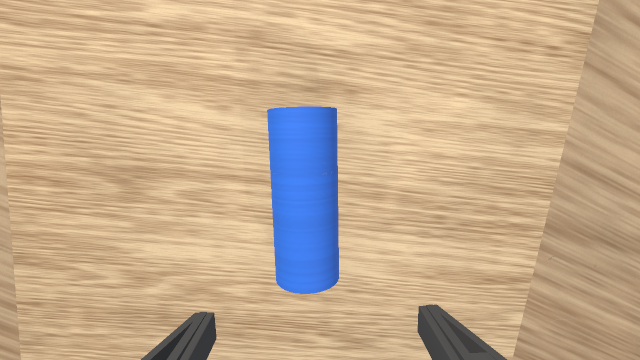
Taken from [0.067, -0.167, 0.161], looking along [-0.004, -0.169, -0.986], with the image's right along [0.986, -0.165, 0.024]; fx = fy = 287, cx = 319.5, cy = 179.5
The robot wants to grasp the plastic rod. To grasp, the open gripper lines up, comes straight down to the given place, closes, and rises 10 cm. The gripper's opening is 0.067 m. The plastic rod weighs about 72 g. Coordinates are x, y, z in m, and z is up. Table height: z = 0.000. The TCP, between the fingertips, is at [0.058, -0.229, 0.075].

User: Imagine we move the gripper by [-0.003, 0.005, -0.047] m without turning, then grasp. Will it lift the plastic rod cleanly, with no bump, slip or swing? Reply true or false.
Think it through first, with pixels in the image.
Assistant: Open fingertips: [240, 252] and [376, 248]
Their height above the table: 0.028 m
Way in: clear.
The fingers overlap it by 0.006 m from their tips.
They meet a corner or a slope.
That's too steep for friction to hold.
Answer: false
